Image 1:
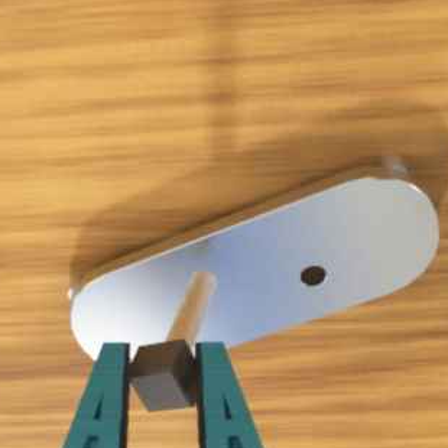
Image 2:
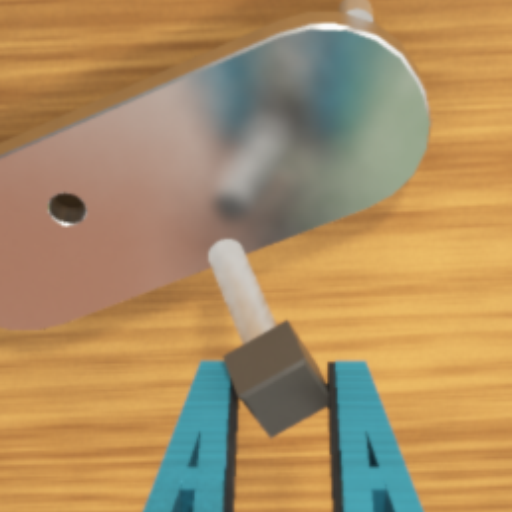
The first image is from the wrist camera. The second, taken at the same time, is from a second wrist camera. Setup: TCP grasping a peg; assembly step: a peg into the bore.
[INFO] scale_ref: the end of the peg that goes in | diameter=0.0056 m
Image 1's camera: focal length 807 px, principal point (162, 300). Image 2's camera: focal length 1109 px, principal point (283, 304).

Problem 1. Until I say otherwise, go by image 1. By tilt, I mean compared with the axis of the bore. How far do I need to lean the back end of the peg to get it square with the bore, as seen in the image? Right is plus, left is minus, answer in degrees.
16°
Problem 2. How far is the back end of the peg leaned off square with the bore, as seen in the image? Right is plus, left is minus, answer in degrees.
-16°
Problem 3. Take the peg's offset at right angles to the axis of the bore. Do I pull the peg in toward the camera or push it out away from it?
Push it out away from the camera, 8.7 mm.
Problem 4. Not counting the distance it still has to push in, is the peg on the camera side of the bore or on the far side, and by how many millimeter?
On the camera side, 8.7 mm.
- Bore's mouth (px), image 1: (313, 276)
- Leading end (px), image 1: (204, 280)
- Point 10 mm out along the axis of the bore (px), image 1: (320, 304)
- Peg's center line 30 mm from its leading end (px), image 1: (166, 375)
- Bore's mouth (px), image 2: (67, 209)
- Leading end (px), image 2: (225, 254)
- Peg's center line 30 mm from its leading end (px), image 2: (278, 379)
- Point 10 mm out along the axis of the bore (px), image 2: (57, 246)
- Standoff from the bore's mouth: 6.5 mm
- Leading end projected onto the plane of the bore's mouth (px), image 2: (227, 229)
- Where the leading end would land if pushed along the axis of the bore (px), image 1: (203, 262)
